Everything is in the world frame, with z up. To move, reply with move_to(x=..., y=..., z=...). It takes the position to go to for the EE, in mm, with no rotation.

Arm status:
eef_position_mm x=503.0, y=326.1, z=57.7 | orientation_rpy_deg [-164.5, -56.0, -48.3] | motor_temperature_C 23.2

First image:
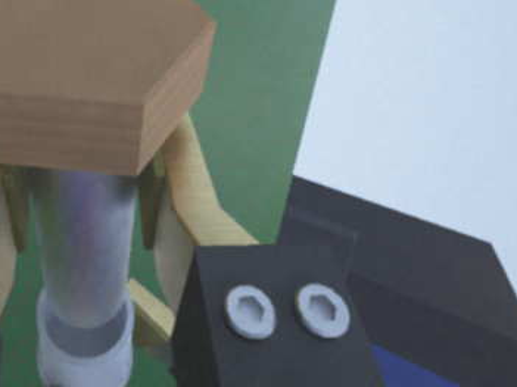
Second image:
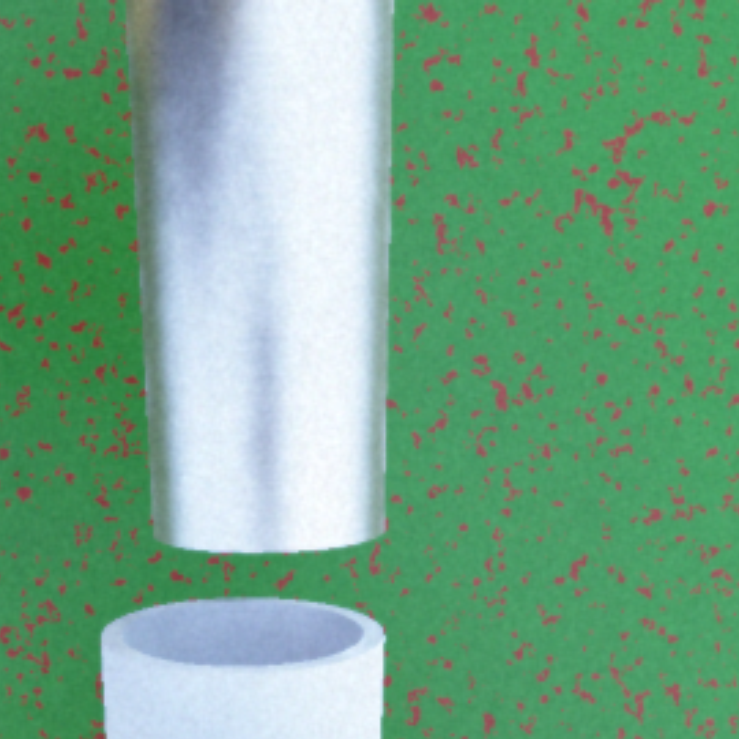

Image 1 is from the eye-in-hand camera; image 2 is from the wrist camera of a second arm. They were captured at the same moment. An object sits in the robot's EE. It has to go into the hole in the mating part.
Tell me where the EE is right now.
x=503.0, y=326.1, z=57.7
